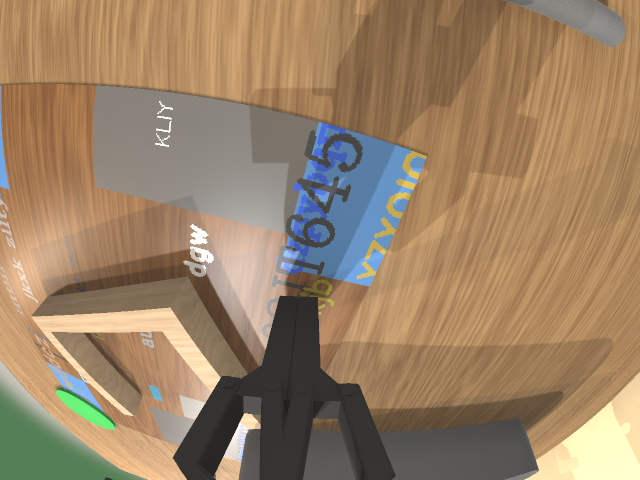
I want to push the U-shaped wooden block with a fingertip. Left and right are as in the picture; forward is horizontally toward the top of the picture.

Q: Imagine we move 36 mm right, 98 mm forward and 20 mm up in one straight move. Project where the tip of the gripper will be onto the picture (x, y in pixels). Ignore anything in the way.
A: (418, 82)

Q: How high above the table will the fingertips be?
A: 25 mm

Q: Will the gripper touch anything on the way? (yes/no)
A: no
